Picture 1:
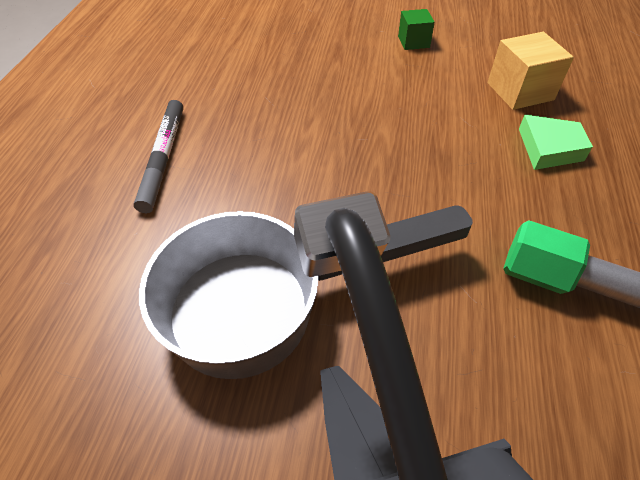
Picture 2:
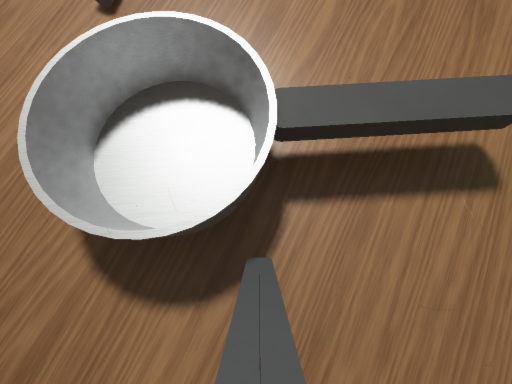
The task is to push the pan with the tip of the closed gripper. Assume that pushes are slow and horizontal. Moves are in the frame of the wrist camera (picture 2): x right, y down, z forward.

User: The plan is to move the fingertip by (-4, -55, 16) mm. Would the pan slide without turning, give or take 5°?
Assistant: No
